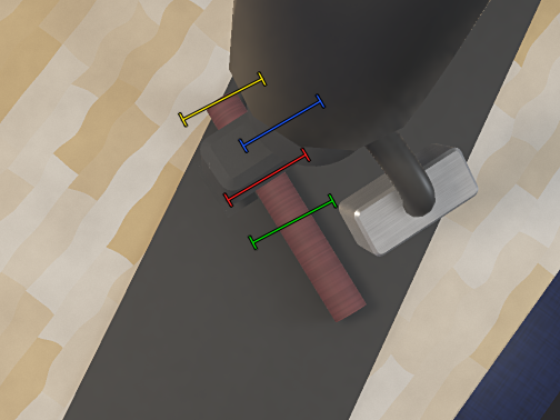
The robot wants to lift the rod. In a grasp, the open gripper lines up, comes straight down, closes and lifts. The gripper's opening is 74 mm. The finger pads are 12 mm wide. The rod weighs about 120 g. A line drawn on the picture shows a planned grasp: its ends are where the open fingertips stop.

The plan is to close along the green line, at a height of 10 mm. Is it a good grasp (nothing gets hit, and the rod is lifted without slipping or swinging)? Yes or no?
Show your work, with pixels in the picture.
Open fingertips: (252, 242) and (332, 200)
Way in: clear.
The fingers overlap it by 18 mm from their tips.
Width at the pads: 28 mm
Once gripped, the pads press on it head-on.
Weight: about 120 g
Center of mass: (285, 206), 14 mm horizontally from the middle of where it's gripped
The pads can hold that.
Answer: Yes
